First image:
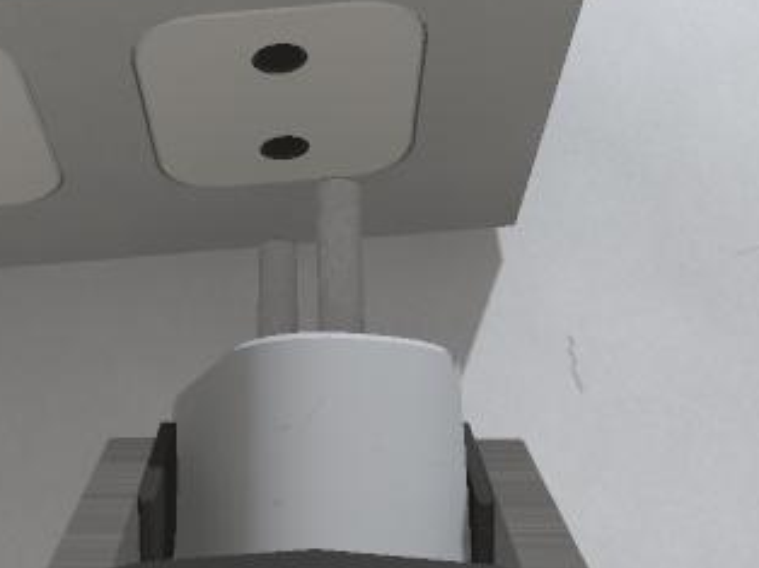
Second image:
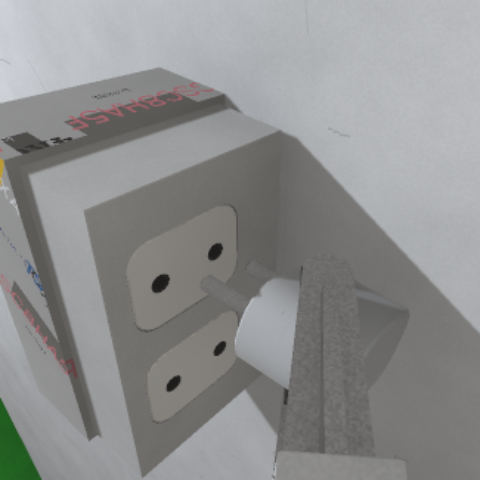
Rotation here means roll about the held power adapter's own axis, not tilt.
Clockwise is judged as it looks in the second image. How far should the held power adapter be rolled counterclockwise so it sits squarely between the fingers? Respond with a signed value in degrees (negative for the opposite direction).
19.9

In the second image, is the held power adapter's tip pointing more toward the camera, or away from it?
Away
